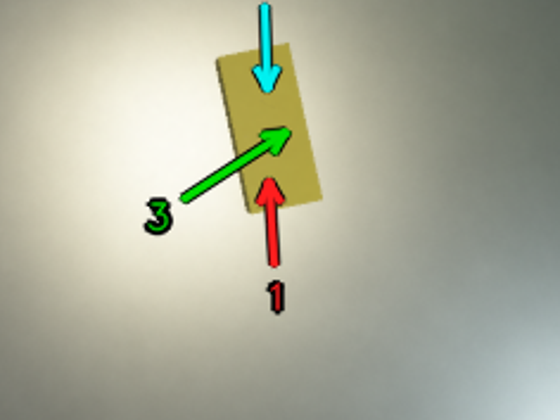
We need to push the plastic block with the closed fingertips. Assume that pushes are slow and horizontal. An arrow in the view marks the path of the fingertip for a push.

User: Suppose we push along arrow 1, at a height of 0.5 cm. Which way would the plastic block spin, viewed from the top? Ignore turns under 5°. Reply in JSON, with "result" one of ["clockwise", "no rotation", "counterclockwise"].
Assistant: {"result": "no rotation"}
